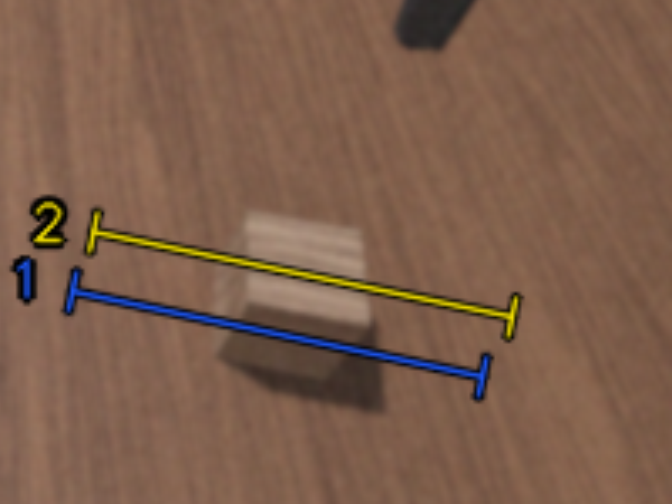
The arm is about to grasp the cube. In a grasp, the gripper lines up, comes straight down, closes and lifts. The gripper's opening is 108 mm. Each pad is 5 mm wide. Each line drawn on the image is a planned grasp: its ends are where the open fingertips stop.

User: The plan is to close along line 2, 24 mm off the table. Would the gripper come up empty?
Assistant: No.
